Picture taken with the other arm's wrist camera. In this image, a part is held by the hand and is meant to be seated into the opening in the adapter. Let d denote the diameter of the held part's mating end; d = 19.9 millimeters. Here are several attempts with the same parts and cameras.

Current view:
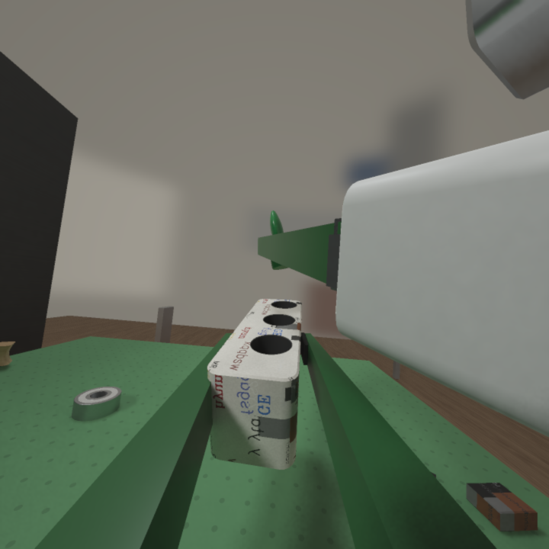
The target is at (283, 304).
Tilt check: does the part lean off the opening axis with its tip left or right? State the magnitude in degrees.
12° right
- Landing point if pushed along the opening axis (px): (283, 302)
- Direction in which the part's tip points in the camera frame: [0.19, 0.97, -0.13]

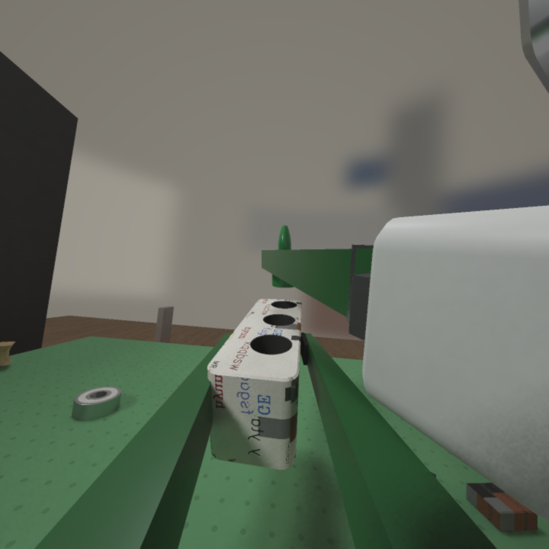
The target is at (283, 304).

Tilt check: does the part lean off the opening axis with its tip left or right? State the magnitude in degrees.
1° right
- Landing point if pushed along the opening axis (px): (284, 304)
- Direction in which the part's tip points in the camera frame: [0.00, 0.99, 0.14]

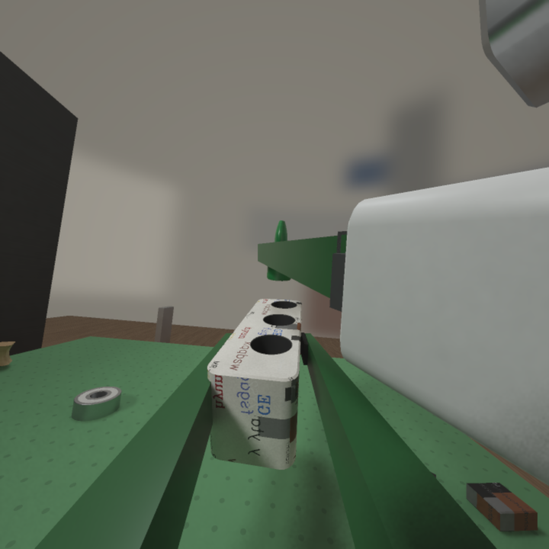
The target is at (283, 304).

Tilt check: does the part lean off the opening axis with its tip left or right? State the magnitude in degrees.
2° left
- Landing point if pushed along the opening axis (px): (278, 302)
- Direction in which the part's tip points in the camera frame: [-0.05, 0.99, 0.16]

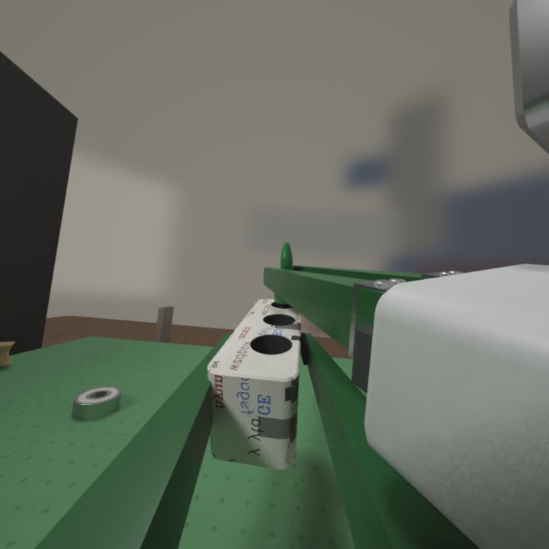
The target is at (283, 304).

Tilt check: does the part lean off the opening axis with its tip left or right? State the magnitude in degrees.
2° right
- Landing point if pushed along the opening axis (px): (286, 304)
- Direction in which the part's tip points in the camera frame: [0.01, 1.00, 0.09]

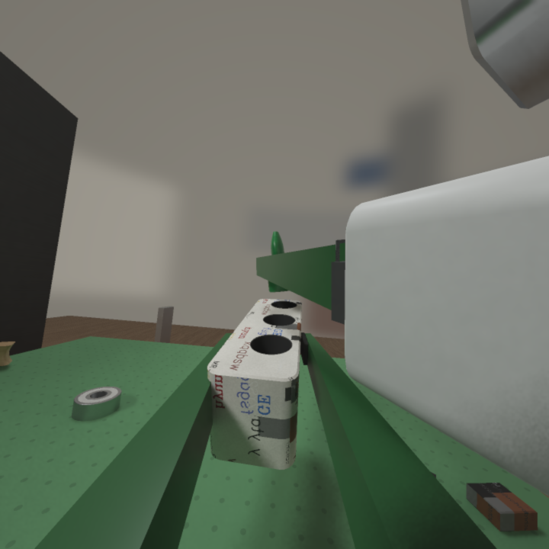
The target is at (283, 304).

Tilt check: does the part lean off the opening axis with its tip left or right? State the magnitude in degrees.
7° right
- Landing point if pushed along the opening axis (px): (281, 304)
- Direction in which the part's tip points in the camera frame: [0.10, 1.00, -0.01]

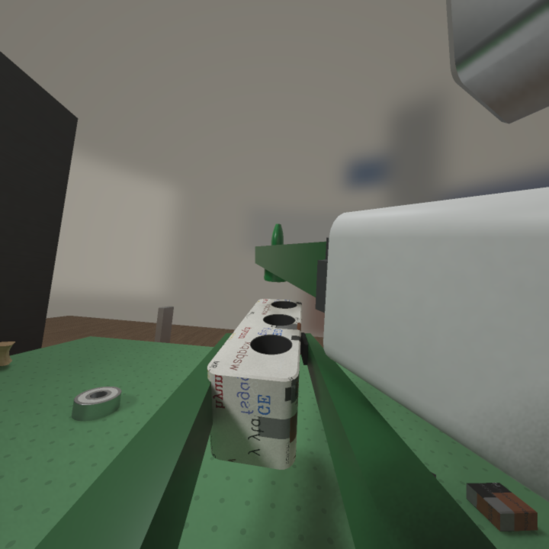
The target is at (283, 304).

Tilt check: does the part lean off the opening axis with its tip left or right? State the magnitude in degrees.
2° left
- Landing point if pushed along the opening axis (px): (275, 300)
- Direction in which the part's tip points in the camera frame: [-0.05, 0.99, 0.14]
